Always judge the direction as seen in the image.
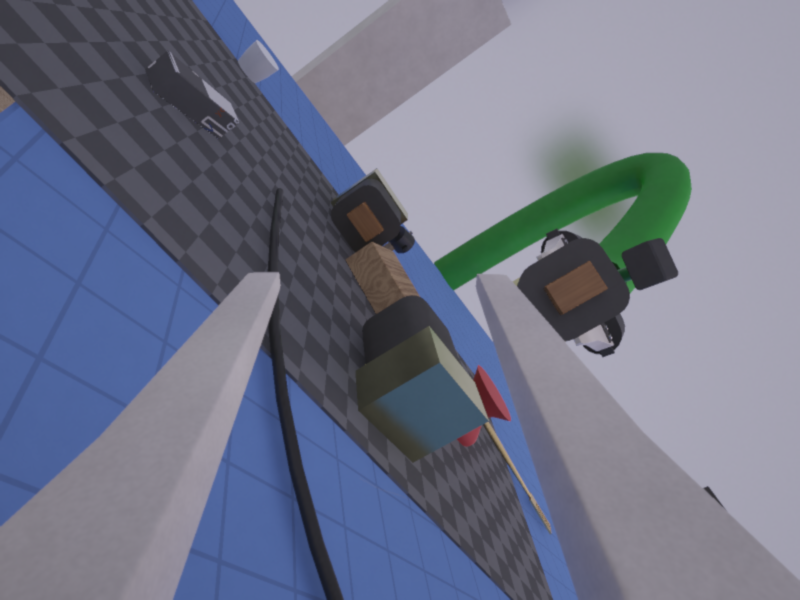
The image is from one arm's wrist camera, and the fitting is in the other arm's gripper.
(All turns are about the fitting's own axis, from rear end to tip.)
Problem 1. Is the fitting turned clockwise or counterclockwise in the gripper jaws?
Counterclockwise
